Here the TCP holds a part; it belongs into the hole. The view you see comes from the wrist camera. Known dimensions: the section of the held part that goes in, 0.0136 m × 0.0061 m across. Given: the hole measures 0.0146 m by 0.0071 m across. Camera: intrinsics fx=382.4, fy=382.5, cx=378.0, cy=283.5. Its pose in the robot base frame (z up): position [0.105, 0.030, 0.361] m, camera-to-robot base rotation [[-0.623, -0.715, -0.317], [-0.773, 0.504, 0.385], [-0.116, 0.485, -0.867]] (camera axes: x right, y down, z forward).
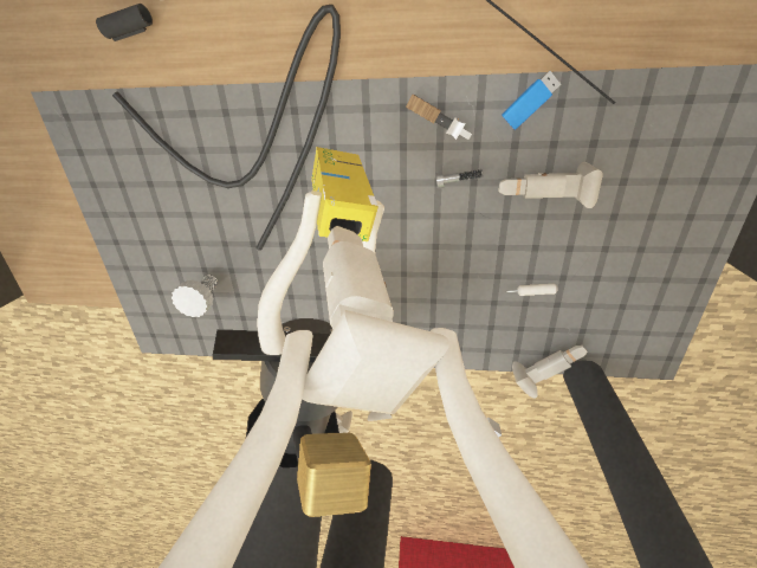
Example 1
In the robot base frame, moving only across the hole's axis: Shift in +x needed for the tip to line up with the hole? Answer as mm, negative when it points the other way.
-10.1
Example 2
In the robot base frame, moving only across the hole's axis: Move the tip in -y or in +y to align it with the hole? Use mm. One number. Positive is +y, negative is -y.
+4.7
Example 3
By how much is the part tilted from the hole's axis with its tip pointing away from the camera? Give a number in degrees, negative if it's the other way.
+1.1
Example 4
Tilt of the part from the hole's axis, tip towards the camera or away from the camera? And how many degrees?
away, 1.1°
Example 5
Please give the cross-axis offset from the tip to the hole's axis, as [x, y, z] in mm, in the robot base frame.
[-10.1, 4.7, -3.0]
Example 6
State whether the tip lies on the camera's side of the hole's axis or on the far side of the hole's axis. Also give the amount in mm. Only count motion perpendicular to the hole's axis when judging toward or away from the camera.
camera's side, 11.4 mm
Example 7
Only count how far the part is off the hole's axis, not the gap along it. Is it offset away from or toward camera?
Toward
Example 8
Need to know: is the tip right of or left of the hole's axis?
left
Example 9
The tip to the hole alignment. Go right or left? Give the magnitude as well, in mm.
right, 1.6 mm
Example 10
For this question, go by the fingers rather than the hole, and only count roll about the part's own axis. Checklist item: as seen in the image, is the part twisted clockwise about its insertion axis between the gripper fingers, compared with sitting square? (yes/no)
Yes
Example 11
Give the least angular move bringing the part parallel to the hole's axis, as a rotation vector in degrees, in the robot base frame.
[-1, -1, 0]
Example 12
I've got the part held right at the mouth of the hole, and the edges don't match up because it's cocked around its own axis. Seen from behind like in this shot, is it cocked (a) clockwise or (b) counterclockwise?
a
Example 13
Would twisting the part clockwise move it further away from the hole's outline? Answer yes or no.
Yes
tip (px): (343, 232)
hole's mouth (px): (345, 226)
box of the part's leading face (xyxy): [332, 225, 354, 239]
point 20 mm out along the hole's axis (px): (351, 250)
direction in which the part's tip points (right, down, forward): [-0.18, -0.62, 0.76]
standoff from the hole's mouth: 22.3 mm
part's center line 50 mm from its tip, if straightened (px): (361, 314)
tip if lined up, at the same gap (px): (351, 253)
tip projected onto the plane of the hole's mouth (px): (337, 206)
